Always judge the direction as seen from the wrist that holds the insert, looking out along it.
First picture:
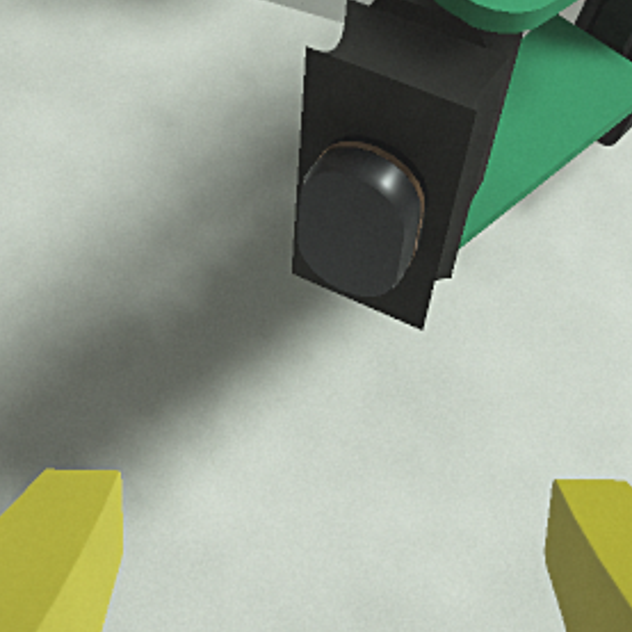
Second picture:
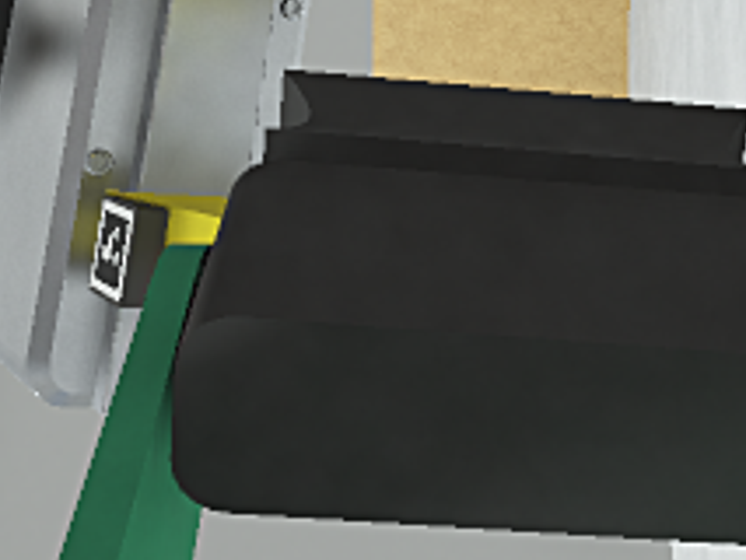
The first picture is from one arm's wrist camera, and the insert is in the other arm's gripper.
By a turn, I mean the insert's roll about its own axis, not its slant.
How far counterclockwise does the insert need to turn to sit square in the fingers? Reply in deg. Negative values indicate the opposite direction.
6.3
